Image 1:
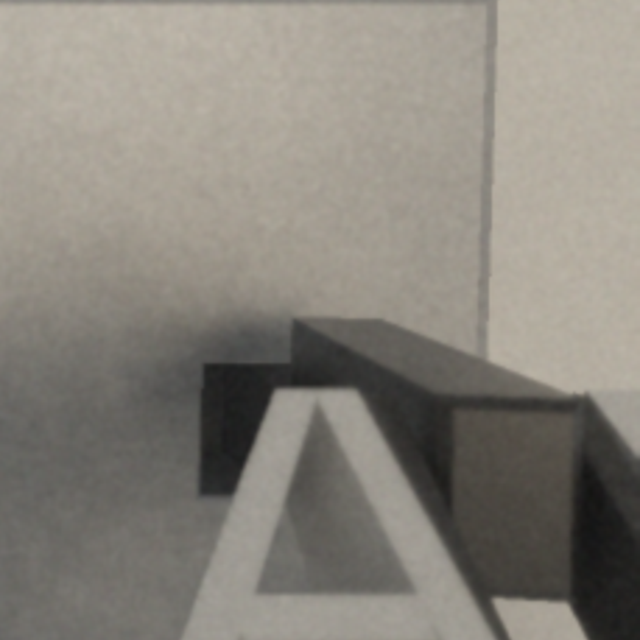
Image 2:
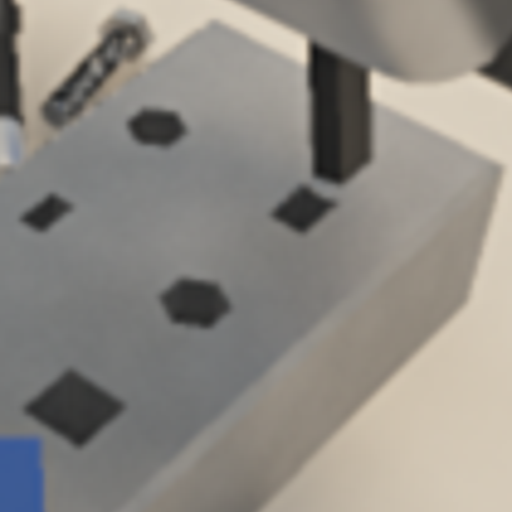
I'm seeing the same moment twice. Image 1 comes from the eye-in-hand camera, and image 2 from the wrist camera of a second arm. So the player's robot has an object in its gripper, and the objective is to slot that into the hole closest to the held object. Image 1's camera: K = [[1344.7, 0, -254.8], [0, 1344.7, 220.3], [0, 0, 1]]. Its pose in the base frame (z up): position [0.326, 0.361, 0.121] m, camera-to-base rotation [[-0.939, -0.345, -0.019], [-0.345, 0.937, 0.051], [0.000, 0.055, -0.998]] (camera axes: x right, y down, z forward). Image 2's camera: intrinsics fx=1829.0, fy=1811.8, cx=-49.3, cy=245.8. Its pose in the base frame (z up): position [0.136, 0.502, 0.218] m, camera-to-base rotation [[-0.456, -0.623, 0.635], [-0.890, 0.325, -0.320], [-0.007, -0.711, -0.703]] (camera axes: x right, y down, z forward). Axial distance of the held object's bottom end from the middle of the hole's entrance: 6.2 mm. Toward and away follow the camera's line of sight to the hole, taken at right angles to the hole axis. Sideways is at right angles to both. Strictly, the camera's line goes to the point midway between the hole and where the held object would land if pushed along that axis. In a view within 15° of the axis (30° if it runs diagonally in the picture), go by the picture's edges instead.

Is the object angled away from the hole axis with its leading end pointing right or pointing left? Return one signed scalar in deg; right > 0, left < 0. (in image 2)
+10
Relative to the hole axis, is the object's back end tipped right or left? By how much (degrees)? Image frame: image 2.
10° left
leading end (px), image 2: (342, 171)
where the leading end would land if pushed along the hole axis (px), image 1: (293, 364)
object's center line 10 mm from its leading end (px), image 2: (340, 113)
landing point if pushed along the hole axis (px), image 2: (336, 201)
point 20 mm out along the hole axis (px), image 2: (321, 105)
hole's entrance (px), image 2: (303, 208)
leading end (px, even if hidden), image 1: (333, 380)
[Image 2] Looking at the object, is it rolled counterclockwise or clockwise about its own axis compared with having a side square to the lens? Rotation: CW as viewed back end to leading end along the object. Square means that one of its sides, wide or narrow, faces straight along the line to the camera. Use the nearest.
clockwise
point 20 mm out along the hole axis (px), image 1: (392, 512)
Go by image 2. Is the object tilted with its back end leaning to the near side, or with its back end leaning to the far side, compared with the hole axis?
far side
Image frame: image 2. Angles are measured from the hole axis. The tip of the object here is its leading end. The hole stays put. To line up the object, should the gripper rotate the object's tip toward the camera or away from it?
Rotate the tip 7° away from the camera.
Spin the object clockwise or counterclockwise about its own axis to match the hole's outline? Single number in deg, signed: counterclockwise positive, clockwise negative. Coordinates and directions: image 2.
0
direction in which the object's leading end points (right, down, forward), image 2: [0.15, 0.81, 0.57]
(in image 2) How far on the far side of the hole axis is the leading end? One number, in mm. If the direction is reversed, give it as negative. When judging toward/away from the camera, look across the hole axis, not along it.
+2.7
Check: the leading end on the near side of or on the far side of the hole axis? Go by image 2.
far side
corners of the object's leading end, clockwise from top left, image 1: (298, 324), (370, 325), (368, 437), (296, 434)
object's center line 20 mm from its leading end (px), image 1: (422, 440)
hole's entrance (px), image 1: (248, 431)
